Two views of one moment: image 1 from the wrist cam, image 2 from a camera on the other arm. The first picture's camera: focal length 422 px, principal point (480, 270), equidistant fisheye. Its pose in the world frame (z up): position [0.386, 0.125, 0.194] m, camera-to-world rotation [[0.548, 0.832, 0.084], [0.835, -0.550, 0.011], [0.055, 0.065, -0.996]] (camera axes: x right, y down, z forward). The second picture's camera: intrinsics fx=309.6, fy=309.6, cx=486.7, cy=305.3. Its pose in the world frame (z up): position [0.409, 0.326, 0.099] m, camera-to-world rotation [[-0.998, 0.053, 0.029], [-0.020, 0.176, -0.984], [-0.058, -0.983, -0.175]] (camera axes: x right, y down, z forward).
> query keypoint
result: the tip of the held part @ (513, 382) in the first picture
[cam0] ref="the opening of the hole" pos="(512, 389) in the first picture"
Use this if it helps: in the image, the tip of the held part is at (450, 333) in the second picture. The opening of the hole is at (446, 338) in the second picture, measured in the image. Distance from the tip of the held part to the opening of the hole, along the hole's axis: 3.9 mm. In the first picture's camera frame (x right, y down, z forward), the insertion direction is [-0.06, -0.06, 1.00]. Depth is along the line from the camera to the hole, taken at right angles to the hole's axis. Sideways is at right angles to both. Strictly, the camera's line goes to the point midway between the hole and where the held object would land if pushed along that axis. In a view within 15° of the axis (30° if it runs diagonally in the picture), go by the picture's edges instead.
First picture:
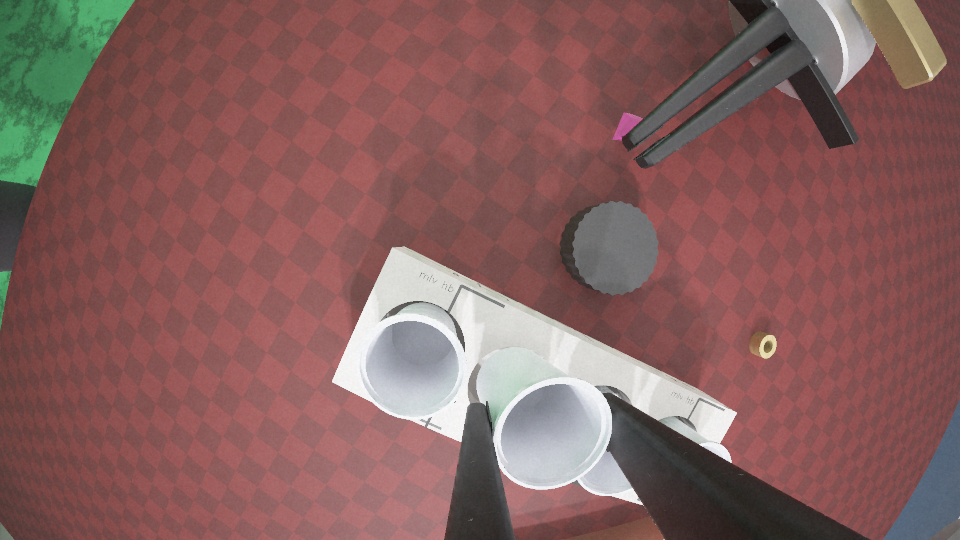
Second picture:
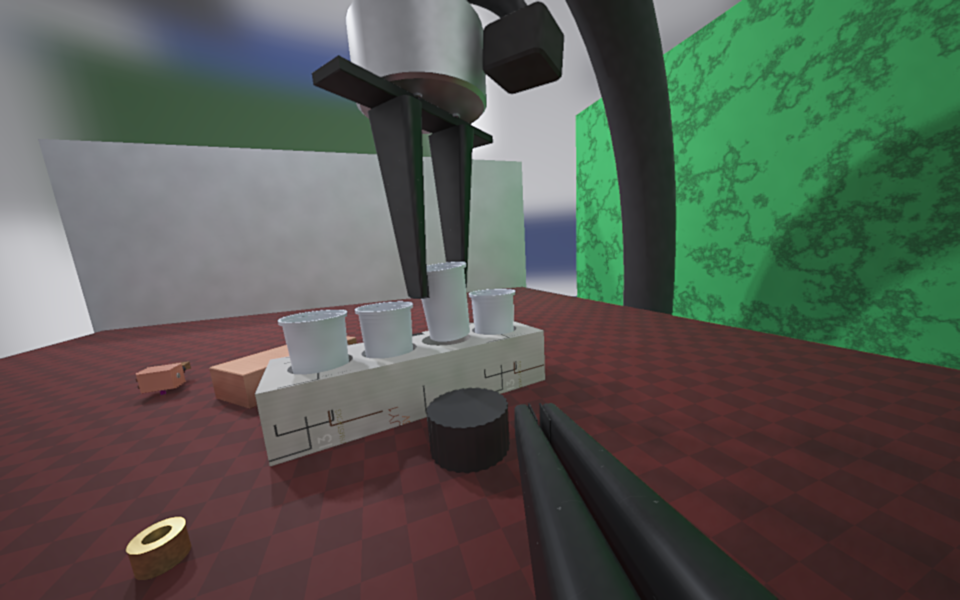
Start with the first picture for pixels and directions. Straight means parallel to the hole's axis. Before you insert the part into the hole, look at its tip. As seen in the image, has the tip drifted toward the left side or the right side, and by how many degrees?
The left side, 6 degrees
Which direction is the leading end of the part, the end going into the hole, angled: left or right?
left
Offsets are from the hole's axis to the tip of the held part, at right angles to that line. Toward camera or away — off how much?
4 mm toward the camera.
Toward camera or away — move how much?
4 mm away from the camera.
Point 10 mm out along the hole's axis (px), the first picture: (515, 398)
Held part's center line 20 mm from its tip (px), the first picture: (527, 401)
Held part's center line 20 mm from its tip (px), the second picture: (445, 306)
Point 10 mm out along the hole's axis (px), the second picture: (445, 324)
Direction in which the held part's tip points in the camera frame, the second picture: [0.12, 0.96, 0.27]
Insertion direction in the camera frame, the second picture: [0.06, 0.98, 0.17]
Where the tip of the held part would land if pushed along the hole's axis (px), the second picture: (450, 338)
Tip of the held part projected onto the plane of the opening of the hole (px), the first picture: (511, 379)
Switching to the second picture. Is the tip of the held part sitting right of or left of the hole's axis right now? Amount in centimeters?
0.3 cm right
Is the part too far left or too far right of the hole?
right
